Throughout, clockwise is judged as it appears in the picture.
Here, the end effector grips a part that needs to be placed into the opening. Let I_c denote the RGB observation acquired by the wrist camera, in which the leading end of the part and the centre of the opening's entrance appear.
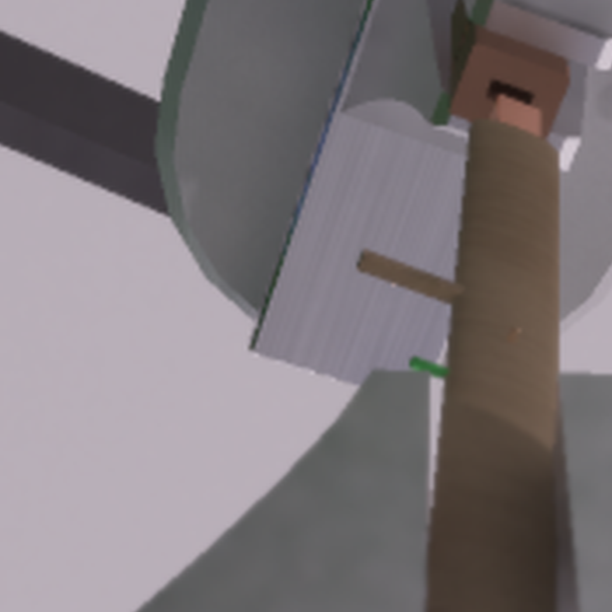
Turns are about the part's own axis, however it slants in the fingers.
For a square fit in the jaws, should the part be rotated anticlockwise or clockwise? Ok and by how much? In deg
Anticlockwise, 20 degrees
